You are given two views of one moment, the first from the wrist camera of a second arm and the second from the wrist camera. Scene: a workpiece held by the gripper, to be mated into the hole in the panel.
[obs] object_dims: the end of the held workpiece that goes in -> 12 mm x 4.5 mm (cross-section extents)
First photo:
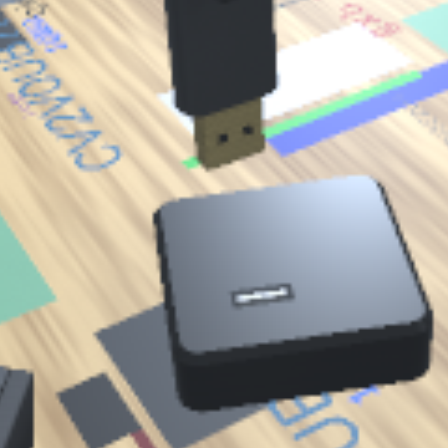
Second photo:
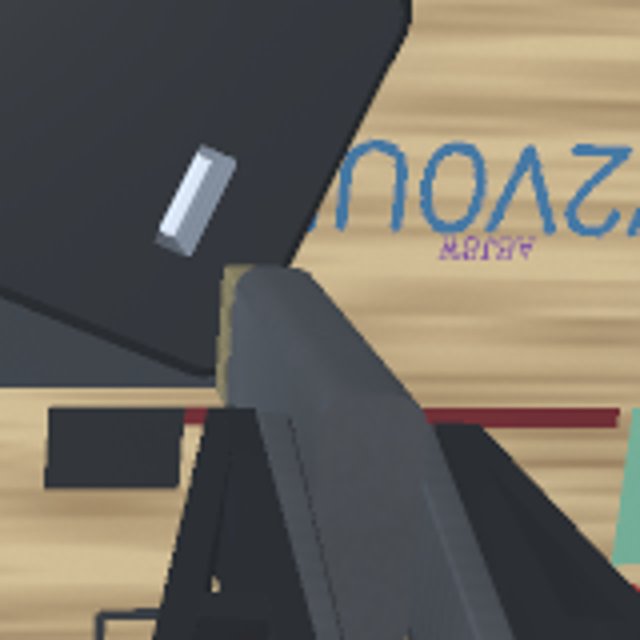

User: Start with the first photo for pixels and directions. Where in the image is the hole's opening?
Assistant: (261, 295)
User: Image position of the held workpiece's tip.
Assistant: (231, 156)
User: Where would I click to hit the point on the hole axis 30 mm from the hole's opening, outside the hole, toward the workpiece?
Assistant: (256, 177)
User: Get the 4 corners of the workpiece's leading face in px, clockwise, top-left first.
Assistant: (196, 161), (253, 141), (265, 151), (208, 172)
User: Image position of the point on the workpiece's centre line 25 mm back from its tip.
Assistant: (221, 31)
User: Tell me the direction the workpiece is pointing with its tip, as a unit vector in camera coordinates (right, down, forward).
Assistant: [0.06, 0.84, 0.54]
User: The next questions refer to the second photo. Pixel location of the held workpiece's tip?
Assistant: (243, 328)
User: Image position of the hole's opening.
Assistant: (195, 201)
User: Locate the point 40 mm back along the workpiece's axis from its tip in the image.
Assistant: (348, 500)
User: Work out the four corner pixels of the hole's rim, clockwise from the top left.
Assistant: (201, 144), (238, 161), (190, 257), (153, 242)
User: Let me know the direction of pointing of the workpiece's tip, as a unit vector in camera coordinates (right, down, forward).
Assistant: [-0.04, -0.15, 0.99]
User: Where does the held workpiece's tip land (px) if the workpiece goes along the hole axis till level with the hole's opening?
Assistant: (161, 225)
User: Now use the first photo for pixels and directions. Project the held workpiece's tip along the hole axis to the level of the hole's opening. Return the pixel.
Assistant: (239, 289)
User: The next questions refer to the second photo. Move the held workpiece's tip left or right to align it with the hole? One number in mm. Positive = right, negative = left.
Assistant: 4
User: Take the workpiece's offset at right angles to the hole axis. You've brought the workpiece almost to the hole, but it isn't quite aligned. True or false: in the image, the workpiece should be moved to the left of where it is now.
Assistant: False
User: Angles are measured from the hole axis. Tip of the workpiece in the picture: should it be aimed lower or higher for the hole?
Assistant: higher
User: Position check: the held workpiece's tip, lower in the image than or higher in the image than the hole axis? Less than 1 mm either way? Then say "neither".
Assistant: lower
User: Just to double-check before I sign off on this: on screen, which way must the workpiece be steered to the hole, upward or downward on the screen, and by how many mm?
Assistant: Upward, 3 mm
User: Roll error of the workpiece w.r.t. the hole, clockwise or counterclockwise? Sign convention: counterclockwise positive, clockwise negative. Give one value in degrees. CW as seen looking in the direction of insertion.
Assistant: 22
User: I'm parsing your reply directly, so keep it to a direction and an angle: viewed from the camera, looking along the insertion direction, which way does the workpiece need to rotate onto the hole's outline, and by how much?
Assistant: clockwise 22°
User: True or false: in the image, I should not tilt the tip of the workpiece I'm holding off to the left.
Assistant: False
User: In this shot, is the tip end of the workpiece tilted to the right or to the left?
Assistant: It's tilted to the right.
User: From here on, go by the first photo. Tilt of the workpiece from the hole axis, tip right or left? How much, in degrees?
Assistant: 0°
